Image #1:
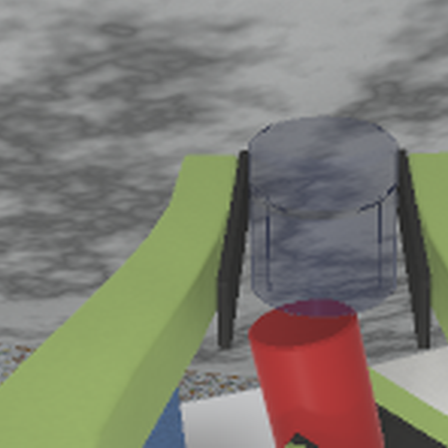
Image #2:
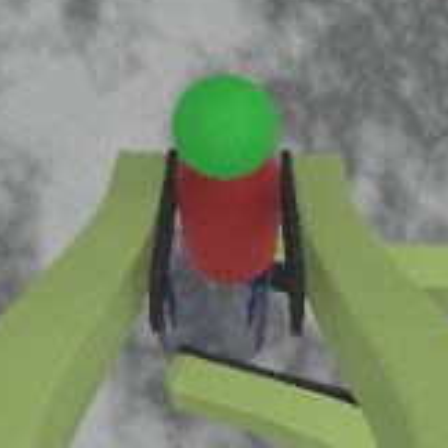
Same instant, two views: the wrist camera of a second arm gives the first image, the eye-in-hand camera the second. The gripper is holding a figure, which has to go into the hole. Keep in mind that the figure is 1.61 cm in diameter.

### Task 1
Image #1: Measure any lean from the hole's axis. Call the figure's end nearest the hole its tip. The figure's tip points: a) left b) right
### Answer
a
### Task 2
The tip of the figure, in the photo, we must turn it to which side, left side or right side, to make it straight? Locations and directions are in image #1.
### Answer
right
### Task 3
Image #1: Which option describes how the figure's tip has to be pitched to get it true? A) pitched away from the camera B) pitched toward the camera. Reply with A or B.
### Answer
B
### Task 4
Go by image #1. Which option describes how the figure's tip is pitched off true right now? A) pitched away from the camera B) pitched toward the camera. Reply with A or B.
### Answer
A
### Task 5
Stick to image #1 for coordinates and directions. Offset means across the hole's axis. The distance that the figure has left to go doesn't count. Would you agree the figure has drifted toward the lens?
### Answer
Yes
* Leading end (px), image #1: [301, 322]
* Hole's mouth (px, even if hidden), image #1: [324, 285]
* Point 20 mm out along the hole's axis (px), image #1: [324, 396]
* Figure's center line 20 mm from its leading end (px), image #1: [326, 431]
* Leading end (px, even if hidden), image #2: [231, 241]
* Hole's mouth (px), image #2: [211, 267]
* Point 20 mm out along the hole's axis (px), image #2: [210, 203]
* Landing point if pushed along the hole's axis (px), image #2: [230, 256]
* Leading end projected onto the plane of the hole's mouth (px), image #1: [301, 292]
